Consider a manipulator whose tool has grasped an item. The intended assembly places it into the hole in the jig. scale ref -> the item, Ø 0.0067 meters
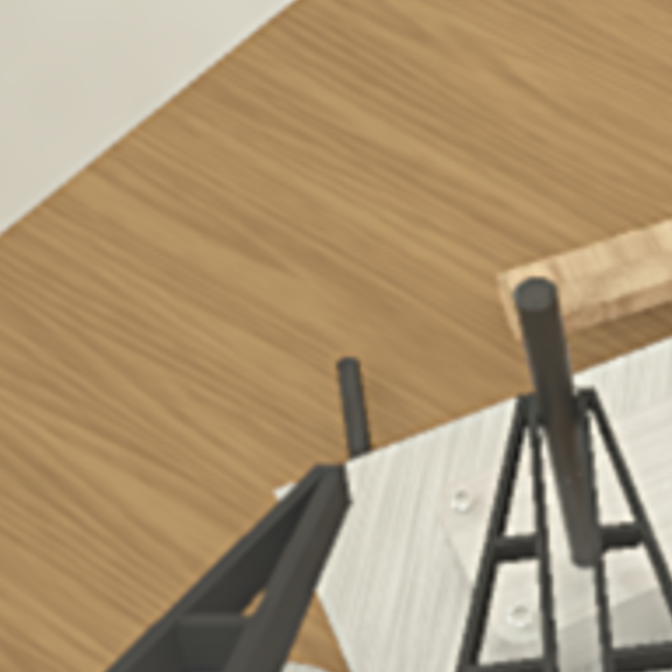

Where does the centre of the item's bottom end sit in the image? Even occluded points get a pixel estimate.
(586, 550)
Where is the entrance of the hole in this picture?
(586, 553)
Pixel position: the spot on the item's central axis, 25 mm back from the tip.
(571, 474)
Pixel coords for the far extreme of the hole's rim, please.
(584, 538)
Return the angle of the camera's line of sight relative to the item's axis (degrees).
33
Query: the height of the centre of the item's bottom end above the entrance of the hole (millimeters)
4.6
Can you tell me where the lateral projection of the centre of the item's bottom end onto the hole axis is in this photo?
(585, 541)
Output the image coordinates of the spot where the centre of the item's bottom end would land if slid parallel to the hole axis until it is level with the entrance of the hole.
(588, 562)
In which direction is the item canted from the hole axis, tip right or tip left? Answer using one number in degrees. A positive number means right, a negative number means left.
2
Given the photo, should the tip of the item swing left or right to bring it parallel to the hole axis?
left
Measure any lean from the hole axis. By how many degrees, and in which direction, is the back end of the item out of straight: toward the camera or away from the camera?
2°, away from the camera
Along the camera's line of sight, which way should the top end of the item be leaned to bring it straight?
Toward the camera
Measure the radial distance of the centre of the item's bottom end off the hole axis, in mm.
2.0
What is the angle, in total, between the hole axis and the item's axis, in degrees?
3
